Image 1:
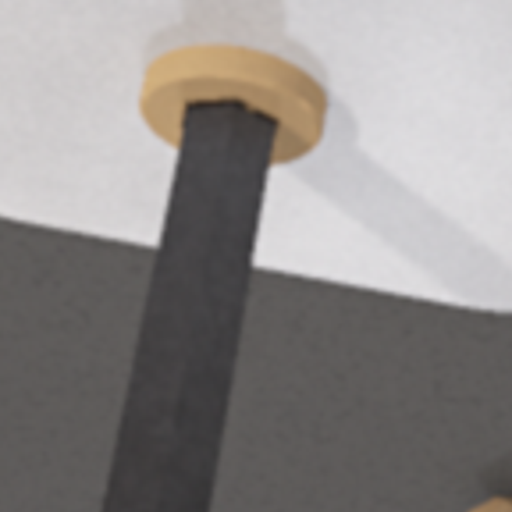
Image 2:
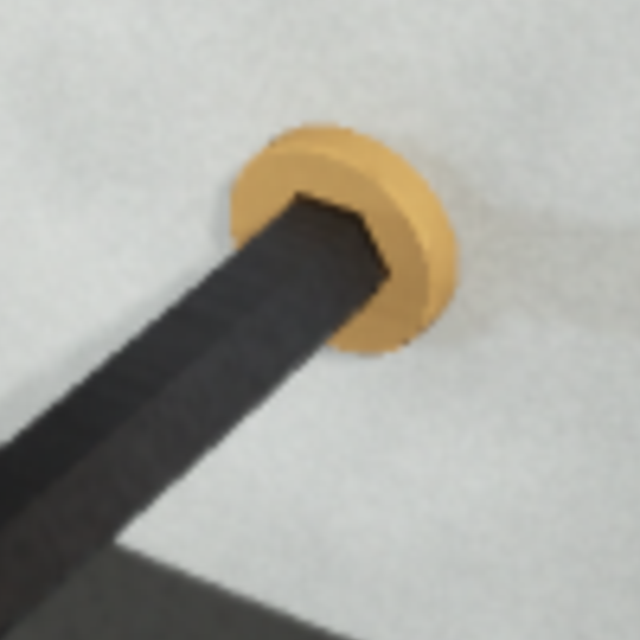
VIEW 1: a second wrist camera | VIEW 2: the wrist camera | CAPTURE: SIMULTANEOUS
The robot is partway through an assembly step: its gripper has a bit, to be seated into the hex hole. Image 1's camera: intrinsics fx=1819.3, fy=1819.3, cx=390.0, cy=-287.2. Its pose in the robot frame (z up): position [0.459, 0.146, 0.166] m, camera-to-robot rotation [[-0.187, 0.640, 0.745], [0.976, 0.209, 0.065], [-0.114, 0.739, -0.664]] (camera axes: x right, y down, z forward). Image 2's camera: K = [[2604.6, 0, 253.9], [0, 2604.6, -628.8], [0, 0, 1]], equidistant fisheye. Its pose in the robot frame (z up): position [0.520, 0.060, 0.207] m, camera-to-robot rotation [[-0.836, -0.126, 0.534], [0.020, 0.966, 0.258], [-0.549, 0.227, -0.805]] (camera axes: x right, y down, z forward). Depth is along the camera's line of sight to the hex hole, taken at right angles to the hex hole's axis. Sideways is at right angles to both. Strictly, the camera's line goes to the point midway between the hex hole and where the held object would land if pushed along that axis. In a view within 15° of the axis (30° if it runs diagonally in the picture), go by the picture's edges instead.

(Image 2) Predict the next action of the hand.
It's lined up and straight, so guide it straight in.
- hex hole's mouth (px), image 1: (230, 123)
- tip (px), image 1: (229, 124)
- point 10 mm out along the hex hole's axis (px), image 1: (207, 240)
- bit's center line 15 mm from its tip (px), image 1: (195, 303)
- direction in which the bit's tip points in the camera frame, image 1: [0.11, -0.74, 0.66]
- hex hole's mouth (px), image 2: (328, 253)
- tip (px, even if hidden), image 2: (329, 255)
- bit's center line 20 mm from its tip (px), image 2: (136, 425)
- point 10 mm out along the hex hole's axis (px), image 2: (236, 335)
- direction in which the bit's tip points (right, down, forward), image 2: [0.55, -0.23, 0.80]
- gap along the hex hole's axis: 0.2 mm
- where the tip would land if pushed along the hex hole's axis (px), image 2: (330, 254)
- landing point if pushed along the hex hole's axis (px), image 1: (230, 122)
